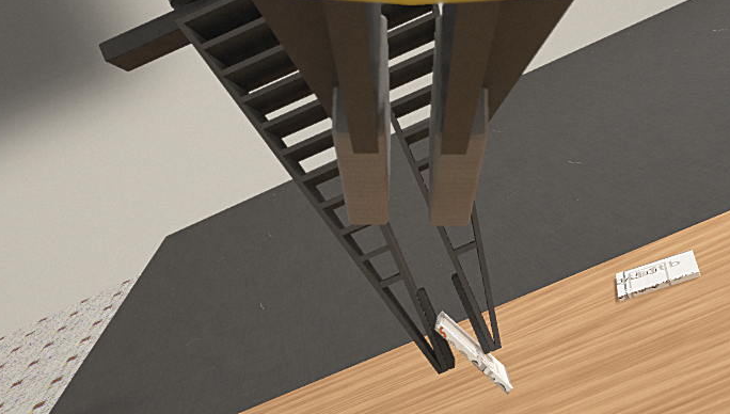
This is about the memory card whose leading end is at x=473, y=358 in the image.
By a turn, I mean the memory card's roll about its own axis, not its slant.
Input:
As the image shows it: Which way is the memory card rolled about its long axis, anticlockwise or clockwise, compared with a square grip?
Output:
anticlockwise
